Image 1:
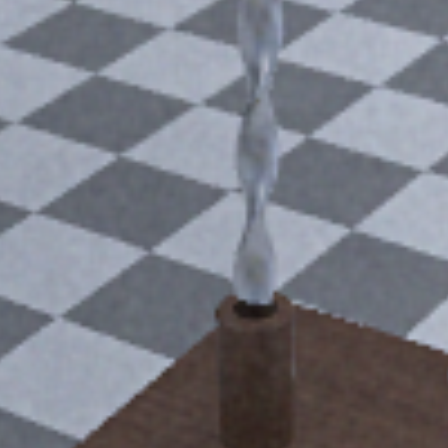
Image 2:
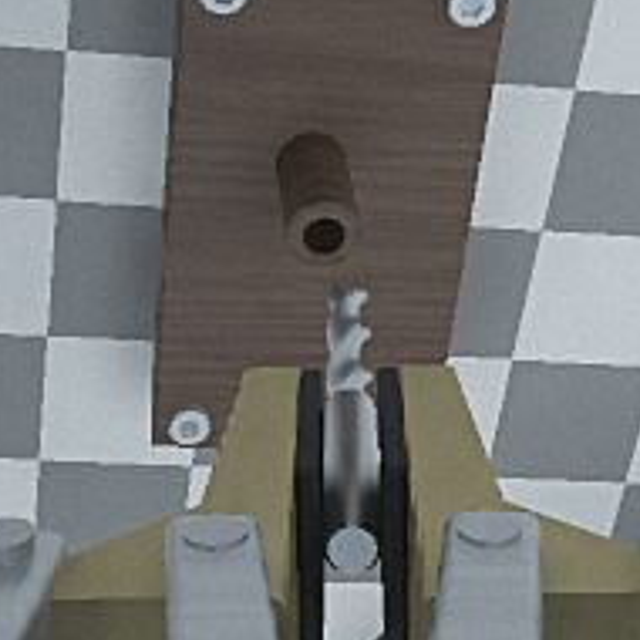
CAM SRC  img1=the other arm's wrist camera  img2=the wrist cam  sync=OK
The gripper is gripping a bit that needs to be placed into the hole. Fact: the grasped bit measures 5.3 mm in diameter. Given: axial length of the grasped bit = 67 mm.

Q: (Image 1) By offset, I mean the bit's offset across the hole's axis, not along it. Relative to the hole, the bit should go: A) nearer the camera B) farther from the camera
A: B
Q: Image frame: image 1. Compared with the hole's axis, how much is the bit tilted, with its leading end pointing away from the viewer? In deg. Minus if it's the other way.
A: -17
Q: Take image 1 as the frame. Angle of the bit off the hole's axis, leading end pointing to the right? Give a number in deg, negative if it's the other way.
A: -2
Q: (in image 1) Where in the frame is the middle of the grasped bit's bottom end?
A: (253, 299)
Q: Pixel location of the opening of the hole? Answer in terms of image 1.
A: (255, 307)
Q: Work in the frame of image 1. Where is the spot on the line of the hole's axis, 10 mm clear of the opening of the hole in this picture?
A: (255, 233)
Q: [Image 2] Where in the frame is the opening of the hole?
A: (324, 236)
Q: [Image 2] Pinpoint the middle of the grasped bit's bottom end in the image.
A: (348, 293)
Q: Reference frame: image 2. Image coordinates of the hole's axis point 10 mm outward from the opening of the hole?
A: (331, 280)
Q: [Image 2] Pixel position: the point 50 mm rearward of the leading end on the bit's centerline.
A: (351, 462)
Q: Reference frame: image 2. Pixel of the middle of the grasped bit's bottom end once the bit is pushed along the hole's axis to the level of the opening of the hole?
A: (344, 272)
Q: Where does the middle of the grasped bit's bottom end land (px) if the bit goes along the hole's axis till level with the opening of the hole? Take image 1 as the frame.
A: (254, 335)
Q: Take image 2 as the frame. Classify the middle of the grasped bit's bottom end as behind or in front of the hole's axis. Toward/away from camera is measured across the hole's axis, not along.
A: Behind
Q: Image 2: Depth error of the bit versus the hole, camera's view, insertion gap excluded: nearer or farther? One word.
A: farther
